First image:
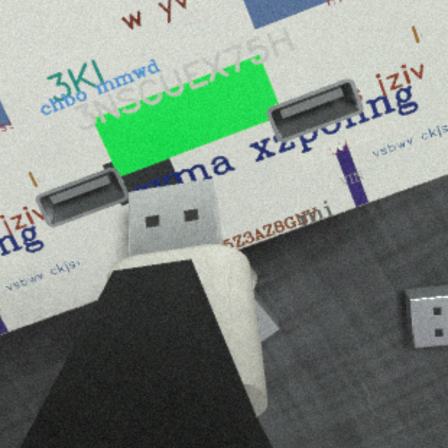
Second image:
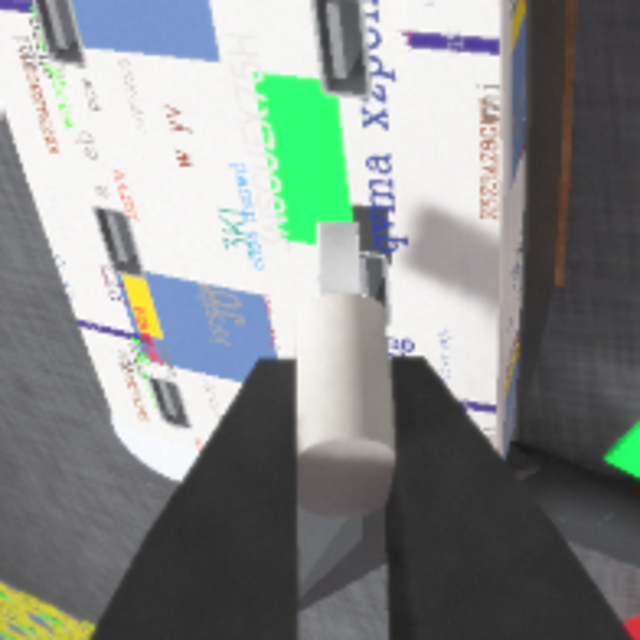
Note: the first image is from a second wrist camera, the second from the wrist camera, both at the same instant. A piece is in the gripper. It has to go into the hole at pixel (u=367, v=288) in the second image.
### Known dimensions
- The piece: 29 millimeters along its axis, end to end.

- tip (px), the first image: (173, 194)
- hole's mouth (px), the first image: (82, 197)
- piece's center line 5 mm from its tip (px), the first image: (175, 224)
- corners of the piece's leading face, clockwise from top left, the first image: (128, 191), (212, 177), (218, 197), (135, 210)
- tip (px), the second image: (335, 254)
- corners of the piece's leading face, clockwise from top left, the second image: (317, 220), (357, 220), (352, 284), (315, 285)
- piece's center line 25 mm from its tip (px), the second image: (343, 442)
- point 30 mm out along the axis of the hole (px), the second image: (287, 469)
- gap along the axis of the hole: 9 mm
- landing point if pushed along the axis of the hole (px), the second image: (358, 206)
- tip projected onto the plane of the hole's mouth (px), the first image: (169, 164)

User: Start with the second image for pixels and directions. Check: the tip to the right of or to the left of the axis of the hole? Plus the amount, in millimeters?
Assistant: left, 5 mm

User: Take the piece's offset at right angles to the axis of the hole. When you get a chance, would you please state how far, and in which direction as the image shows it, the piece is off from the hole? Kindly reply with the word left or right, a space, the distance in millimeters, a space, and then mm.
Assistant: left 5 mm

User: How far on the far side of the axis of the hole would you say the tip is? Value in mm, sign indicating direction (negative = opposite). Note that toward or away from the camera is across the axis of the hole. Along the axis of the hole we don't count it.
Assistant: -13

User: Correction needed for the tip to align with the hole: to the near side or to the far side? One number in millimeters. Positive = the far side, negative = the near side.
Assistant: 13

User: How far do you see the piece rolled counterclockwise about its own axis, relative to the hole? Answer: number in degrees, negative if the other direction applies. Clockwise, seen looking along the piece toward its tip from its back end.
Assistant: -8

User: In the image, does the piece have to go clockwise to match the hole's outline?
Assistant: No.

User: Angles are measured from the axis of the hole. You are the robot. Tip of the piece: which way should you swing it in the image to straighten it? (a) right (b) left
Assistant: a

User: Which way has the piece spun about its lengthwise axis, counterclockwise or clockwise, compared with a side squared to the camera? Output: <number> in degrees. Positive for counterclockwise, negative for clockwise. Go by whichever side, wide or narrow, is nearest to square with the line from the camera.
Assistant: -3

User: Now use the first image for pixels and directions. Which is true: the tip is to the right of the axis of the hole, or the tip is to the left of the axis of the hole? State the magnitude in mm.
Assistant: right, 13 mm

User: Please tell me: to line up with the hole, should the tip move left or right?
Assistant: left
